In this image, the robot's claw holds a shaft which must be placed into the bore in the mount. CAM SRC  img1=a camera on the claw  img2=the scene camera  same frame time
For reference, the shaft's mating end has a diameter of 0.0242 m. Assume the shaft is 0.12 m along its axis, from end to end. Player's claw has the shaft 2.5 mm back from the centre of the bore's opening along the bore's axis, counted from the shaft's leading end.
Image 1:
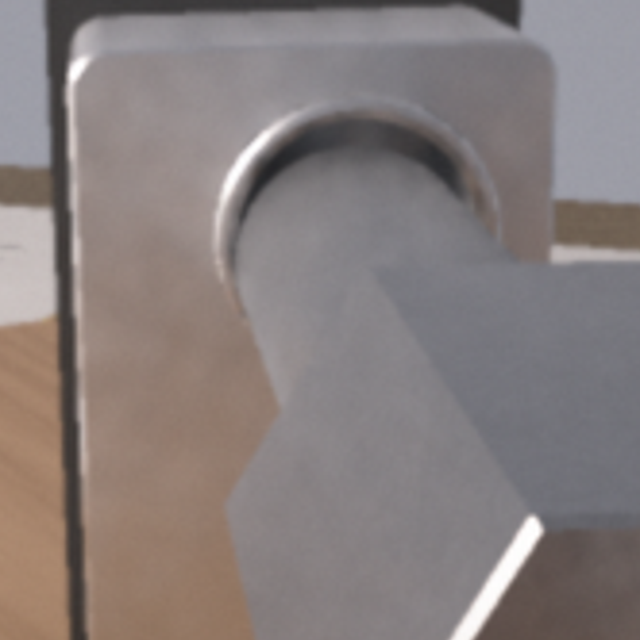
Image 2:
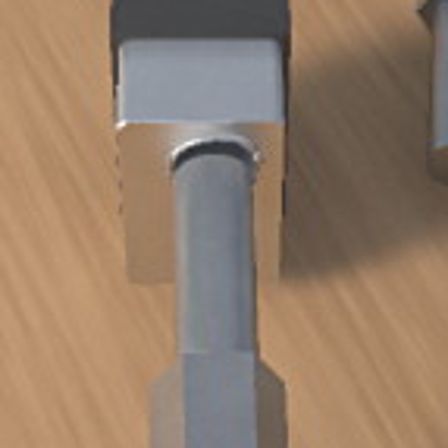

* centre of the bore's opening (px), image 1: [358, 239]
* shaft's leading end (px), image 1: [353, 261]
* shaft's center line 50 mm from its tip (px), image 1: [442, 402]
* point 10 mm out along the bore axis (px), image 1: [371, 260]
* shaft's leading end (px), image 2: [212, 179]
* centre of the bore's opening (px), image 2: [215, 169]
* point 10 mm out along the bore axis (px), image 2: [215, 195]
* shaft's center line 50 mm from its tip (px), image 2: [216, 317]
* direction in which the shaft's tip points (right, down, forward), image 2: [-0.08, -0.74, 0.67]
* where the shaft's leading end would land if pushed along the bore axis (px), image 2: [212, 172]
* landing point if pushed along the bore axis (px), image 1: [350, 256]
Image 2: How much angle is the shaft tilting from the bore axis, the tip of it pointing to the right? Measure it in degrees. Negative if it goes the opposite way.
-1
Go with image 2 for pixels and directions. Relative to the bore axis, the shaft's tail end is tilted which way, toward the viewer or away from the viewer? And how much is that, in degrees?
0°
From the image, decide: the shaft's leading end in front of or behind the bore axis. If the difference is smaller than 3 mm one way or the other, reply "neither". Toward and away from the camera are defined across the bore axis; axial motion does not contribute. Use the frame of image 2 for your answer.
neither
